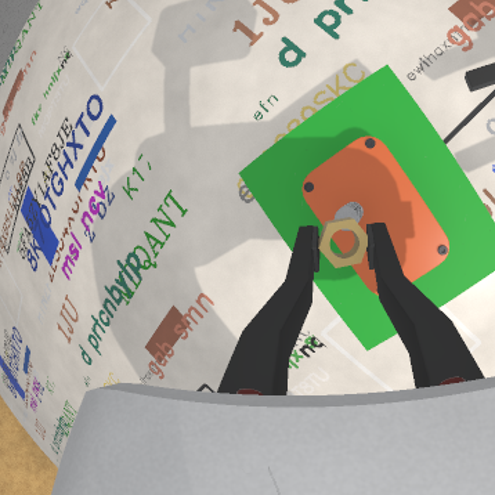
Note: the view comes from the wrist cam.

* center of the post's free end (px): (346, 219)
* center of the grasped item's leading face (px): (340, 240)
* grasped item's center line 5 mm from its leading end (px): (343, 242)
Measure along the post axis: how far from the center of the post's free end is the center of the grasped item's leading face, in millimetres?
Hard to tell from nearly end-on: probably 3 to 17 mm. A side view would help.
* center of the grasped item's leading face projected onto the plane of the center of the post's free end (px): (343, 236)
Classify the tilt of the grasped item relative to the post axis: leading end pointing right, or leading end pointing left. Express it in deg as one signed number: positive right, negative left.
-16
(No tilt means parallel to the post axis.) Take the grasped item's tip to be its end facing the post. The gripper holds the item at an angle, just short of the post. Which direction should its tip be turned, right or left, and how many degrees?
Right, 16 degrees
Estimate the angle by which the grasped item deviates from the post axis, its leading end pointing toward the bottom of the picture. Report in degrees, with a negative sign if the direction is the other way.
2
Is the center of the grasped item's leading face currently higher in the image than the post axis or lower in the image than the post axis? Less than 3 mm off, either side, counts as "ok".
lower
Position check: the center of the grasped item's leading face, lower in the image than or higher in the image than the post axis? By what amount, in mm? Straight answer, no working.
7.0 mm lower
